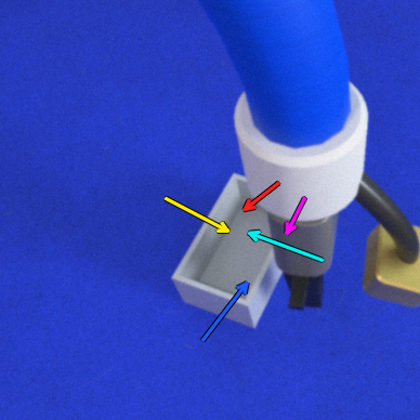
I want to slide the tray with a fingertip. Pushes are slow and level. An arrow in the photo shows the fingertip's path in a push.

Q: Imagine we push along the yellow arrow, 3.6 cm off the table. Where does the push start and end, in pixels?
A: From (166, 198) to (227, 230)

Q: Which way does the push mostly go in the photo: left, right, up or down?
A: right

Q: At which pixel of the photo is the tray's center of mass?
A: (244, 251)

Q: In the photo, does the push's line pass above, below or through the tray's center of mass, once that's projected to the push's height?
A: Through it

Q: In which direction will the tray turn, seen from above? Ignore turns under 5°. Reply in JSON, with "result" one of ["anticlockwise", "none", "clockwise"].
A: {"result": "none"}
